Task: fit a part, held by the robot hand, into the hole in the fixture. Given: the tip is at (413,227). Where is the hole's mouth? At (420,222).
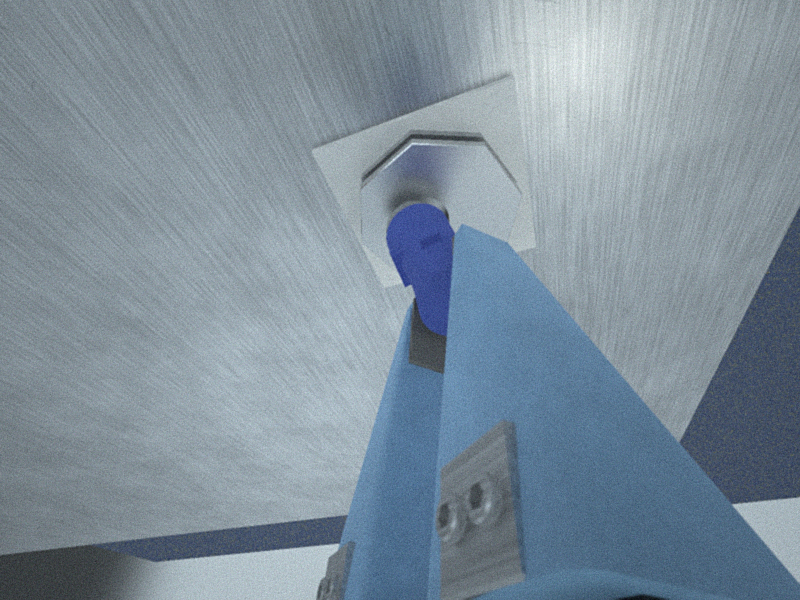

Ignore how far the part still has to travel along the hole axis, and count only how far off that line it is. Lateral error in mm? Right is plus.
-3.8 mm
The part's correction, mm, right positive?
3.8 mm
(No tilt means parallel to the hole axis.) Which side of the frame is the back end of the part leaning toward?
Right
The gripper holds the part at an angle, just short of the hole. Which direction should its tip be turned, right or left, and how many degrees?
Right, 13 degrees
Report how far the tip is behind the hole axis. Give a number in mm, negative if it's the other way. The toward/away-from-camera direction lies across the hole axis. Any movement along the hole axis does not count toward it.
-1.9
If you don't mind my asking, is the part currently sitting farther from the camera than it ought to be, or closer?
closer
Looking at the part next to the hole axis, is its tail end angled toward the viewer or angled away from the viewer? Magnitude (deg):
12 degrees toward
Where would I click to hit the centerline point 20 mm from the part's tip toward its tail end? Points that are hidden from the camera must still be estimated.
(425,245)
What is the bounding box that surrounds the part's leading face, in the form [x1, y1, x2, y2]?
[386, 201, 438, 251]
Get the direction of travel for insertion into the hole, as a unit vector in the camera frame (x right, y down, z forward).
[-0.02, -0.72, 0.69]
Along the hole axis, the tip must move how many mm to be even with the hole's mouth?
6.4 mm
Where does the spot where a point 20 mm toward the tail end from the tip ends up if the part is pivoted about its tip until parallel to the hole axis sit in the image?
(415,255)
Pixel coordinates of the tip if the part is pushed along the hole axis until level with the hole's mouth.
(412,219)
